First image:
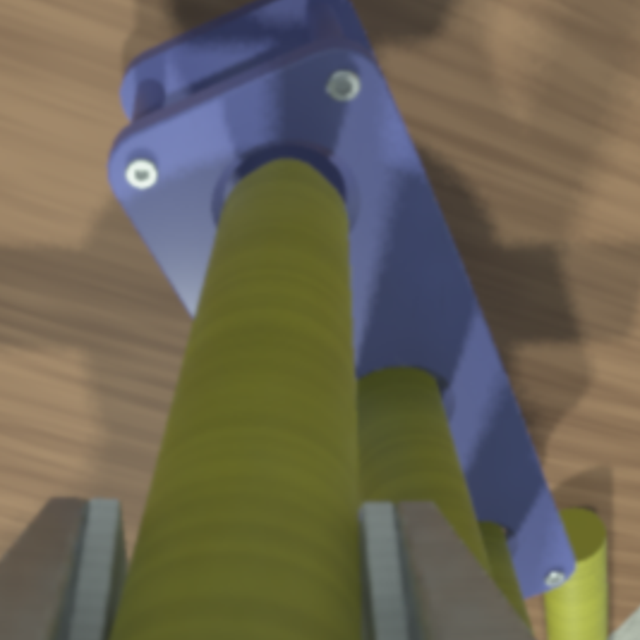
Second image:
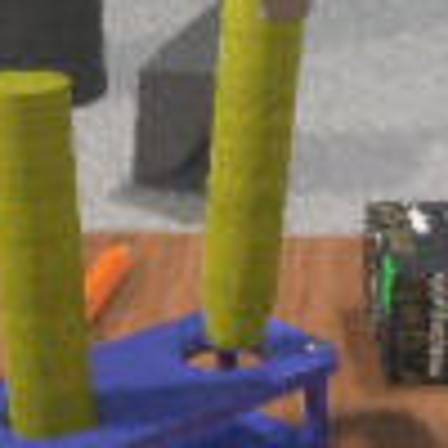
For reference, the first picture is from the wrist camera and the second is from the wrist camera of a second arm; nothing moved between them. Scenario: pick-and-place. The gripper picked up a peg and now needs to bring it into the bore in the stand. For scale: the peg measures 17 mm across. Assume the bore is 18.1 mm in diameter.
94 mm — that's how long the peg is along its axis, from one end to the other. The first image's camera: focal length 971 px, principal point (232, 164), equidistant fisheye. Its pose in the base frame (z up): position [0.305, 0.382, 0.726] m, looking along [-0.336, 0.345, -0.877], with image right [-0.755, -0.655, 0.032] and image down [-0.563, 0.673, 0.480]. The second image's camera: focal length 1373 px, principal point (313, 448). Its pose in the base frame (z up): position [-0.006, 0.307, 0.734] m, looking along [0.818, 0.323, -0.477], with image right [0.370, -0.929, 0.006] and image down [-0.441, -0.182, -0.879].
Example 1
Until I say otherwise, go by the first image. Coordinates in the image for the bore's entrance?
(286, 205)

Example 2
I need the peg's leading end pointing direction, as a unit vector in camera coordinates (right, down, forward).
[0.09, -0.34, 0.93]

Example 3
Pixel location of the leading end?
(287, 196)

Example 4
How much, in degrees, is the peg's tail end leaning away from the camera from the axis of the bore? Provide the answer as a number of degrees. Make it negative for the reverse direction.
-10

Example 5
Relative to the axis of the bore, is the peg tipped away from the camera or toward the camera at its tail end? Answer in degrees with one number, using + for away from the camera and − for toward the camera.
-10

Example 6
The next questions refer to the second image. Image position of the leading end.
(234, 342)

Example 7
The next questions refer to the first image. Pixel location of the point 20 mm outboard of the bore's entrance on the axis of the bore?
(298, 286)

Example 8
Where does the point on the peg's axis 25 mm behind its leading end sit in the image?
(278, 275)

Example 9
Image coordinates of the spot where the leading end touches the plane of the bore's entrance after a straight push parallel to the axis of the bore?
(286, 192)

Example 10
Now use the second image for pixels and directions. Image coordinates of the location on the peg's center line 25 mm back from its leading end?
(244, 232)

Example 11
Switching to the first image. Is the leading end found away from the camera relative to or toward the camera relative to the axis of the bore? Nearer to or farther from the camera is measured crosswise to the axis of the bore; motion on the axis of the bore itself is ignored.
toward

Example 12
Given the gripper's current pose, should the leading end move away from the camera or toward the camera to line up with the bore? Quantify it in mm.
away, 2.2 mm

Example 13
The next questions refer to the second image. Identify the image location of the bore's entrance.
(224, 349)

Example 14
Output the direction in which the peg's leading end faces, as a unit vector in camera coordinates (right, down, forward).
[-0.11, 0.94, 0.32]

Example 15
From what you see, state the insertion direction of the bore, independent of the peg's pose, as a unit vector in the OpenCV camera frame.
[-0.01, 0.88, 0.48]

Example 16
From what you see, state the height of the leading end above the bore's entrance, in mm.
1.2 mm

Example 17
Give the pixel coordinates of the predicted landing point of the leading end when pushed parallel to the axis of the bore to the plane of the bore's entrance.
(234, 347)

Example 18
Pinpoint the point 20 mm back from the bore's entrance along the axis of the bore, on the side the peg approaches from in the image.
(222, 265)

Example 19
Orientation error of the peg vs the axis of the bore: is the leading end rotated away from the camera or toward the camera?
toward

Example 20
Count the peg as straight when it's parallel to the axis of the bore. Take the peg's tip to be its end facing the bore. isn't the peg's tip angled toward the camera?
yes
